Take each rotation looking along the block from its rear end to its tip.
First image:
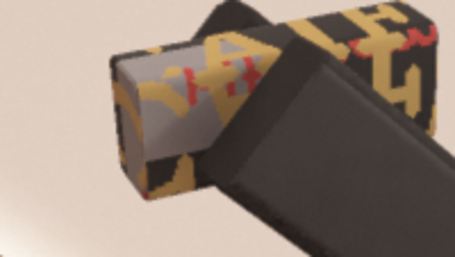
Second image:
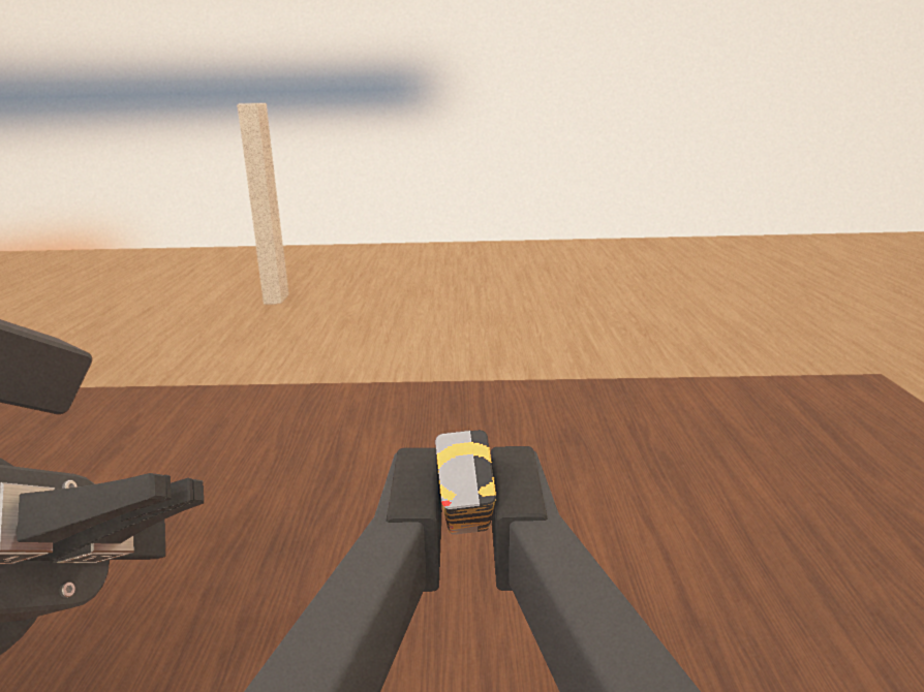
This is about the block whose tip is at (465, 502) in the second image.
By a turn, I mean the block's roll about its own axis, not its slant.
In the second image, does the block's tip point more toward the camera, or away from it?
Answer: away
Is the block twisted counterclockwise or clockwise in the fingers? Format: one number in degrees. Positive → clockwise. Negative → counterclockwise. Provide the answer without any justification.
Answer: -5.9
